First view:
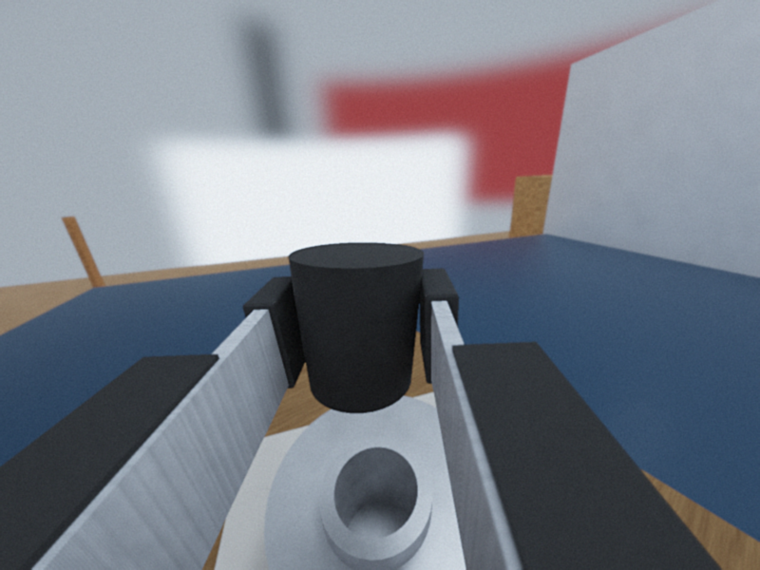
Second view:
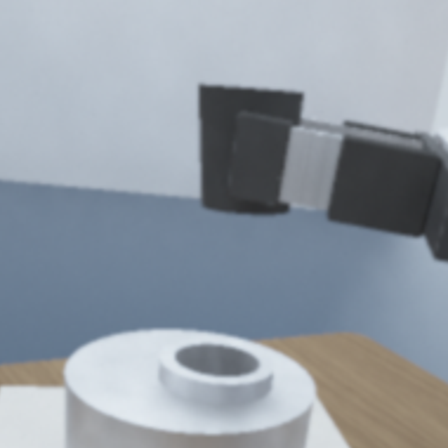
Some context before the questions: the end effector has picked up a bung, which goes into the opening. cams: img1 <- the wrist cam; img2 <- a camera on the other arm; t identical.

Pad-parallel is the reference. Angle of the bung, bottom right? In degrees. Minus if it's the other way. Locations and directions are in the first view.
-4
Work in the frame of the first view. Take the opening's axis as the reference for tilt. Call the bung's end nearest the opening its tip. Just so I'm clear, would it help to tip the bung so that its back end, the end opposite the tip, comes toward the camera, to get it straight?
Yes
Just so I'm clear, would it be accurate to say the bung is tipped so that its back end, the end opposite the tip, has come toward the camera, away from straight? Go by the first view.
No
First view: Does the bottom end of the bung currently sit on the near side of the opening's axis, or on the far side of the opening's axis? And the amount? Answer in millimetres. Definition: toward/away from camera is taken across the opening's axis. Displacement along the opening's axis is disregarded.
near side, 4.2 mm
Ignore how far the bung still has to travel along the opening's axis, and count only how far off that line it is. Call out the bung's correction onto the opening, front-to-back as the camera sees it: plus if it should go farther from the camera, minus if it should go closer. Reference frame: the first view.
+4.2 mm
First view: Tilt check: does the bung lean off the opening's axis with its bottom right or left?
left
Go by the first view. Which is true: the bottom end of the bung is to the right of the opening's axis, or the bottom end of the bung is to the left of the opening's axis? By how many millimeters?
left, 1.9 mm
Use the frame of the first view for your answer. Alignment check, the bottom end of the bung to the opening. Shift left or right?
right
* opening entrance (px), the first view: [376, 486]
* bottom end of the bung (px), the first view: [361, 375]
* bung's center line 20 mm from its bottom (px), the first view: [359, 317]
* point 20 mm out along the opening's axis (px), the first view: [373, 451]
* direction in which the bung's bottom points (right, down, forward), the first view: [0.00, 0.96, 0.29]
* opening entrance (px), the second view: [217, 359]
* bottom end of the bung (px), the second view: [245, 208]
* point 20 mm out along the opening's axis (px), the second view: [222, 311]
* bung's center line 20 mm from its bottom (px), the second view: [248, 149]
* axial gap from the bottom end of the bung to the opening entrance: 59.9 mm
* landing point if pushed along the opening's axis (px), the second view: [228, 362]
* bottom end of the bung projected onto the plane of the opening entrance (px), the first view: [372, 498]
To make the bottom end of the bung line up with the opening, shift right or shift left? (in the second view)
left
